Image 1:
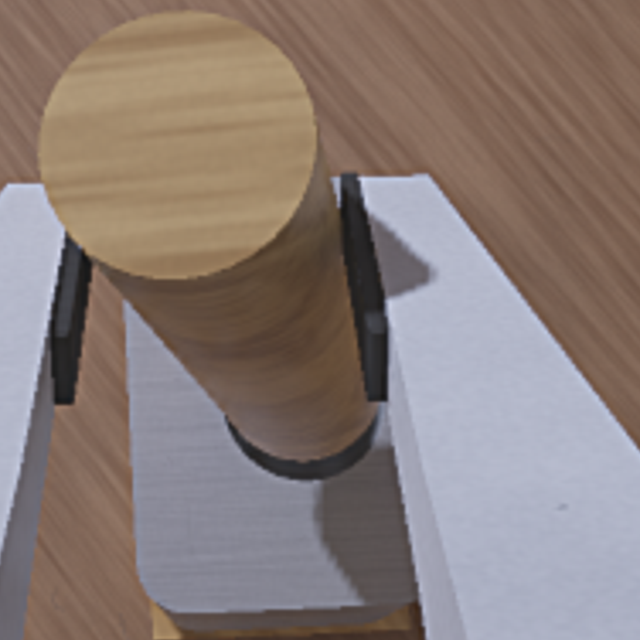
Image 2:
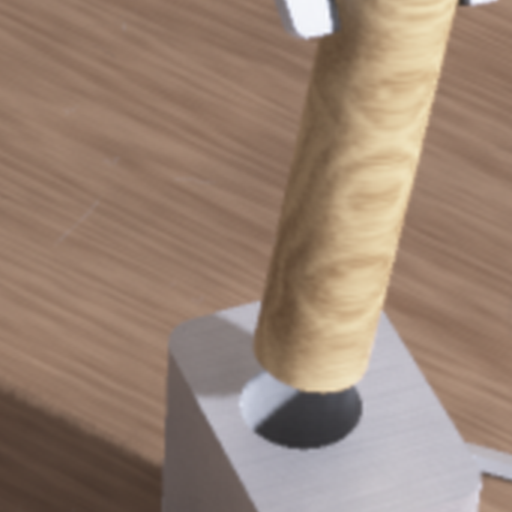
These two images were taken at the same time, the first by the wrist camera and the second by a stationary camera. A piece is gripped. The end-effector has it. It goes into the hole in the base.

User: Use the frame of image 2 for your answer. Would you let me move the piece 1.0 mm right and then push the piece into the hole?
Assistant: Not yet. That move goes the wrong way. Swing the piece's upper end 6.8° left and 2.7° closer to the camera, pivoting on its tip. Move the piece 1.0 mm left. Then slide it straight in.
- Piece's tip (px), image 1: (300,378)
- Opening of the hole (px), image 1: (303,399)
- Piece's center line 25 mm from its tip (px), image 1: (282,344)
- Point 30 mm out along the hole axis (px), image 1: (312,361)
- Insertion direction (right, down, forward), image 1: [0.08, 0.29, 0.95]
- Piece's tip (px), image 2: (310,351)
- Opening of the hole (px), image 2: (301,405)
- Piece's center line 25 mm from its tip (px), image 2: (333,250)
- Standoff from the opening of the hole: 14.4 mm
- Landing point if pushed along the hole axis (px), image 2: (306,405)
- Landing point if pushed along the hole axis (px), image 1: (297,395)
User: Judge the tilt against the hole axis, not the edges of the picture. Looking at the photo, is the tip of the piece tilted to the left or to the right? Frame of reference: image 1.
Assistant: To the right.
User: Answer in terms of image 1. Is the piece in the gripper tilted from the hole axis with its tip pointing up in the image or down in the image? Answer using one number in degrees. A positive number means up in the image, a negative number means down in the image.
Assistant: -0.3
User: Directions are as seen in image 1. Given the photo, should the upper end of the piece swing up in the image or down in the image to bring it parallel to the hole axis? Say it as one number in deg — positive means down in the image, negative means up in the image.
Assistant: 0.3
